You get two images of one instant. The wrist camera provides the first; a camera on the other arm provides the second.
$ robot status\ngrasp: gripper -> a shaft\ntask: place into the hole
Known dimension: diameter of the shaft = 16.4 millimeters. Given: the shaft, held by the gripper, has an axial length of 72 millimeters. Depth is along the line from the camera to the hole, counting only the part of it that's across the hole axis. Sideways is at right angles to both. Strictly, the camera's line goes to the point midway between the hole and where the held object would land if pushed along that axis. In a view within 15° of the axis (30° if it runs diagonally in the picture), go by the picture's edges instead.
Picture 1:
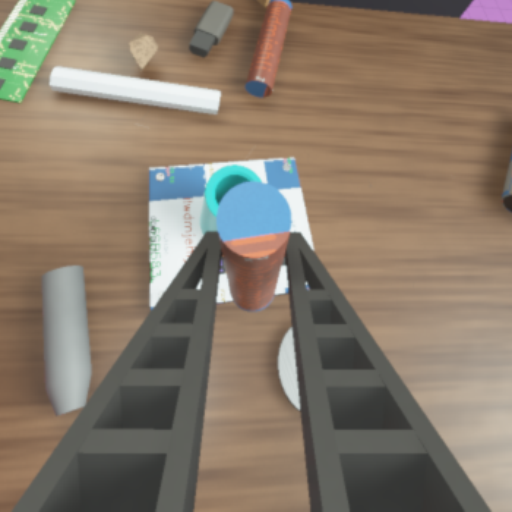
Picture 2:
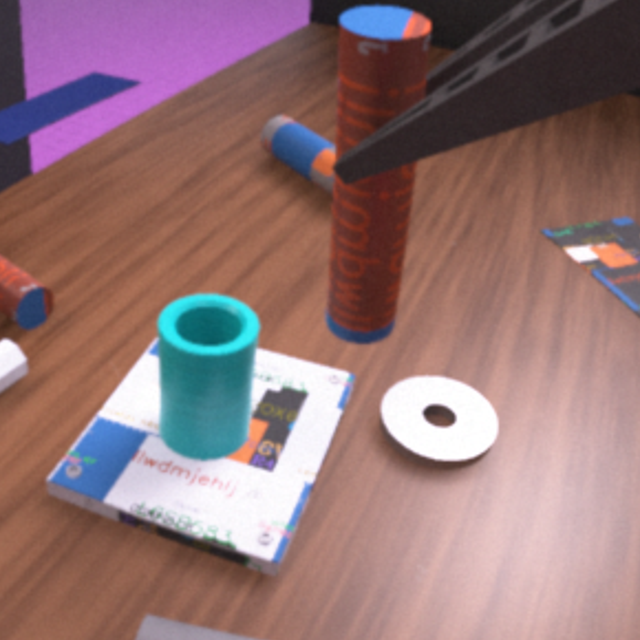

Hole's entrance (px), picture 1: [235, 193]
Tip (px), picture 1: [252, 285]
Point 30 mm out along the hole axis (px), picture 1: [245, 163]
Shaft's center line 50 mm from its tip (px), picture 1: [253, 245]
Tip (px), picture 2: [360, 319]
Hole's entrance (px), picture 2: [208, 322]
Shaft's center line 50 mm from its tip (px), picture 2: [378, 129]
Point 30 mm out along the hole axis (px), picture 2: [212, 218]
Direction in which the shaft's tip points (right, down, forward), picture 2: [0.08, 0.77, 0.63]
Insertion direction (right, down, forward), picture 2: [-0.01, 0.84, 0.54]
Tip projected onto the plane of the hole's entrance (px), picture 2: [352, 361]
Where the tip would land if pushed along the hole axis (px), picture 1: [247, 292]

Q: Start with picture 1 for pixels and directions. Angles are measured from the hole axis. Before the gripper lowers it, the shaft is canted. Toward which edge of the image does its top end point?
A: Left

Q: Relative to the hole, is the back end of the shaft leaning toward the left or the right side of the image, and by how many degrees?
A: Toward the left side, 8 degrees

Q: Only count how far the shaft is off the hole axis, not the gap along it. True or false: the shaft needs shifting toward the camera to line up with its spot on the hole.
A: False

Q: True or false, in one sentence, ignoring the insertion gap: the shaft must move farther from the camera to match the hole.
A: True, it must move farther from the camera.
